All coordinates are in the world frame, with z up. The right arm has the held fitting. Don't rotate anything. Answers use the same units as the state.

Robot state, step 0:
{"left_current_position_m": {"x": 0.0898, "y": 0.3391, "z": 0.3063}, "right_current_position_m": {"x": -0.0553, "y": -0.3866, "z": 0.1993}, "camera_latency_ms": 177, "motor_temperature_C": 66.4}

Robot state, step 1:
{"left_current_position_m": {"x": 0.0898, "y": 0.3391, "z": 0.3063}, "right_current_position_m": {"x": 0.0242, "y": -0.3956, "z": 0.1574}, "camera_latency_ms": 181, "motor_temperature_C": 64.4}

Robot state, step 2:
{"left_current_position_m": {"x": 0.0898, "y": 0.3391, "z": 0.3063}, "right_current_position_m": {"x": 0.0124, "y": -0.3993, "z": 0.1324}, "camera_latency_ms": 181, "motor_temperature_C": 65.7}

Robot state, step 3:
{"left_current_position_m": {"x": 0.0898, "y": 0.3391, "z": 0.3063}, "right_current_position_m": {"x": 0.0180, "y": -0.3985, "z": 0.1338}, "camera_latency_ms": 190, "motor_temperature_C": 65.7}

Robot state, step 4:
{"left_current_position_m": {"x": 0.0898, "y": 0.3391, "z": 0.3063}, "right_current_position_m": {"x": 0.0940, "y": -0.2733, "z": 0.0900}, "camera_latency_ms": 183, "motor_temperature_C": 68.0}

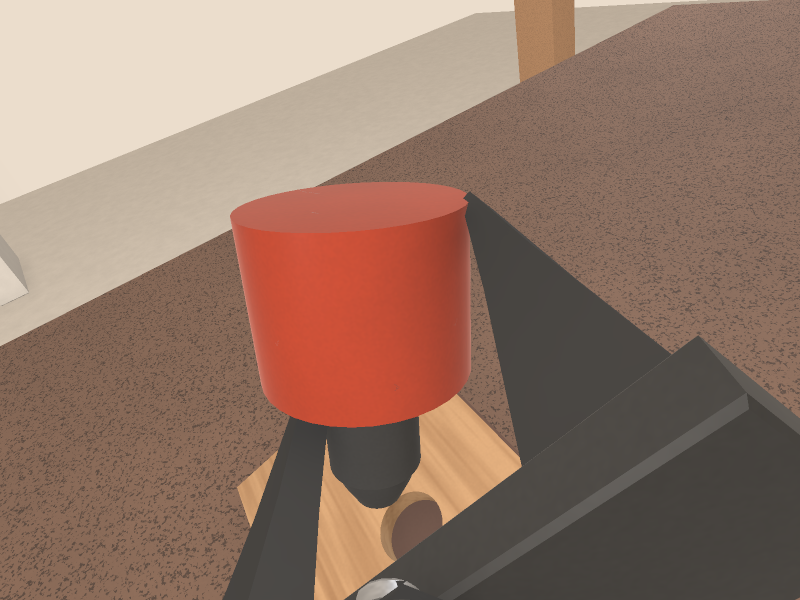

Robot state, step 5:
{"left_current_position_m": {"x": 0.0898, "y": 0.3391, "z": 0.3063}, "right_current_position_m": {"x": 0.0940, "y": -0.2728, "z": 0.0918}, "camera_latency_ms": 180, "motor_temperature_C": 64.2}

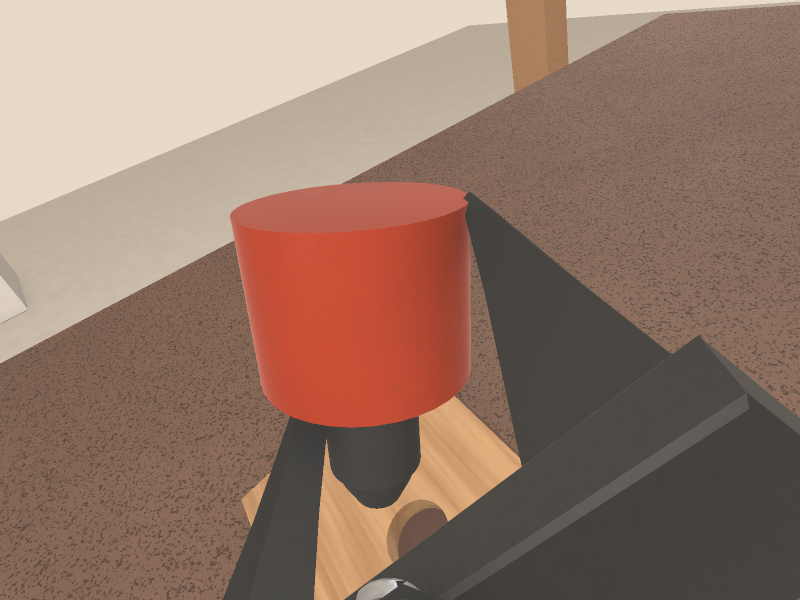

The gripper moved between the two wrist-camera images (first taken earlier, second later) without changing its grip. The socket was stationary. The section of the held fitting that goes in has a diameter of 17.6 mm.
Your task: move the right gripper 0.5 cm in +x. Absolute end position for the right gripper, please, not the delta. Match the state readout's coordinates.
{"x": 0.0990, "y": -0.2728, "z": 0.0918}
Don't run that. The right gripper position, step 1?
{"x": 0.0242, "y": -0.3956, "z": 0.1574}
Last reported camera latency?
180 ms
